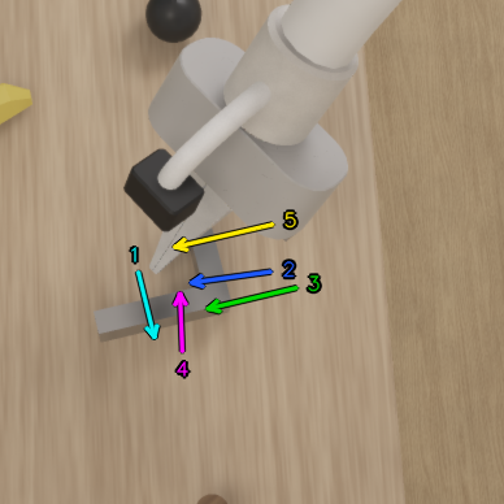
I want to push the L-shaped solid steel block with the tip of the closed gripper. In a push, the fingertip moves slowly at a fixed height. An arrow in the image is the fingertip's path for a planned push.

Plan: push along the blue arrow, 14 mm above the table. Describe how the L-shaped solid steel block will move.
It slides along with almost no turn.

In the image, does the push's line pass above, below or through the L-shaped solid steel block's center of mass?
Through it

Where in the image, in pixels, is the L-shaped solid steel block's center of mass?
(178, 284)

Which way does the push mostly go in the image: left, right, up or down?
left

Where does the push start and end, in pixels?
From (270, 271) to (191, 282)
